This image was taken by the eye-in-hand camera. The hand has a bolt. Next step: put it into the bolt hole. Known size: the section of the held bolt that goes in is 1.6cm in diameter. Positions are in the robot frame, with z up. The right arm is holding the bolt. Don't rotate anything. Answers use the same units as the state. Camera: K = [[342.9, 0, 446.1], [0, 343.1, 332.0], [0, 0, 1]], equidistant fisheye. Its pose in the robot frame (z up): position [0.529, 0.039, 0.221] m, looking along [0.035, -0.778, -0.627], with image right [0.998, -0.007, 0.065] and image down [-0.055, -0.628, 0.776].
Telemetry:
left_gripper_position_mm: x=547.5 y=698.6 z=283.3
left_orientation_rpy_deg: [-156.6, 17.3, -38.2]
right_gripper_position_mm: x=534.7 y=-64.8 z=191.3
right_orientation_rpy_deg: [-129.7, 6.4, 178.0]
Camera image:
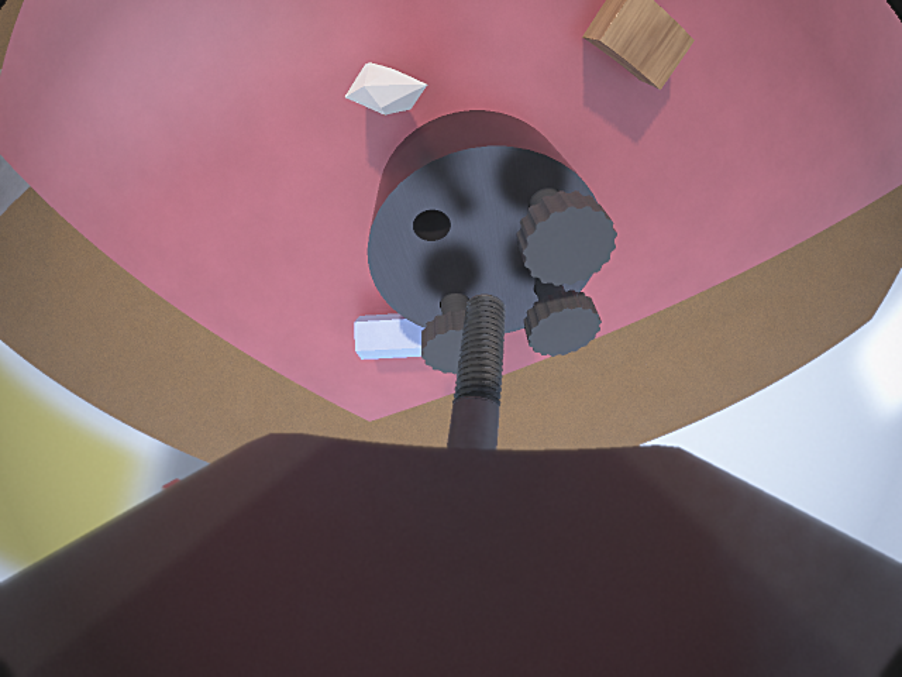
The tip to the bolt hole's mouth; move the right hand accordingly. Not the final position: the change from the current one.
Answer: x=-19.6 y=13.4 z=-38.8
